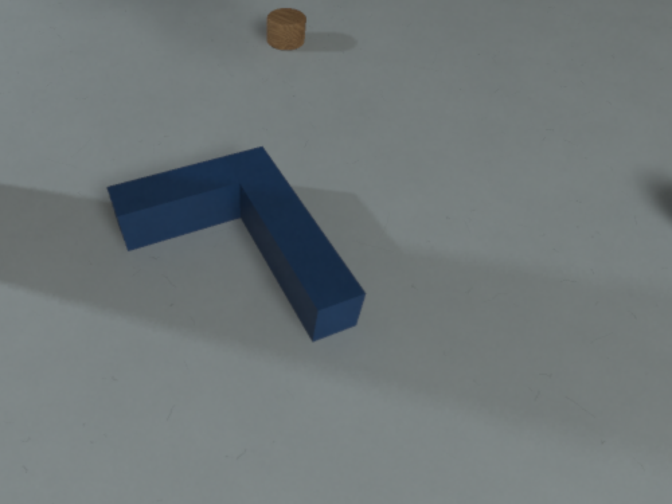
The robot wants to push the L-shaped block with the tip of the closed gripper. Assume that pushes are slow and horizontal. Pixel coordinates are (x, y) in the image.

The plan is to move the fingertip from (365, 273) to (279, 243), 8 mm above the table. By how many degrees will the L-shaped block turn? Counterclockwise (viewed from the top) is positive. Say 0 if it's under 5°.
-16
